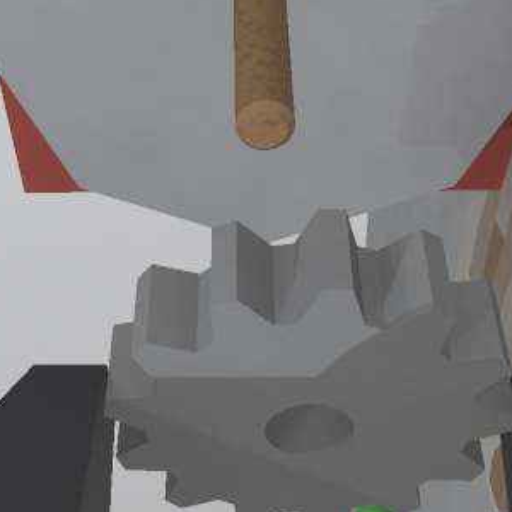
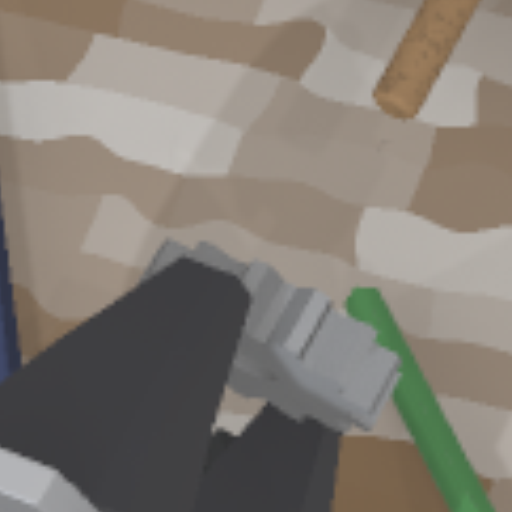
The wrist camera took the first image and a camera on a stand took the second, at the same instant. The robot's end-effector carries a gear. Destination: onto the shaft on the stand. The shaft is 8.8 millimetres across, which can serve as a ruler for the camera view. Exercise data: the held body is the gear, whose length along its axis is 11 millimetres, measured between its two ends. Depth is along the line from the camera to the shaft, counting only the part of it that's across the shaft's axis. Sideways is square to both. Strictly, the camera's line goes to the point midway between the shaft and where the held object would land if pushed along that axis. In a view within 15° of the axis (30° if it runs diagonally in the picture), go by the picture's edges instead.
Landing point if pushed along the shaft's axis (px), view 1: [290, 139]
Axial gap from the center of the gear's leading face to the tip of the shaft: 41.4 mm
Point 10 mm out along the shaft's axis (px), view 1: [267, 175]
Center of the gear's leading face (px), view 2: [281, 311]
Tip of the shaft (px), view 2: [391, 109]
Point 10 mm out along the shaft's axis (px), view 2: [366, 155]

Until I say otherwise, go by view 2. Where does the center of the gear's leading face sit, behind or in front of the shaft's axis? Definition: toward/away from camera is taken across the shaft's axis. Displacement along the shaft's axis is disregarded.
Behind

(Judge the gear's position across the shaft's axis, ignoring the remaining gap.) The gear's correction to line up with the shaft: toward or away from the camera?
Toward
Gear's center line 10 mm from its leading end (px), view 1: [308, 421]
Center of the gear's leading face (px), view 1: [305, 355]
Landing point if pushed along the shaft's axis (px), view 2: [389, 116]
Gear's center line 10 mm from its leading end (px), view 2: [253, 359]
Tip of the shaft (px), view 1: [265, 130]
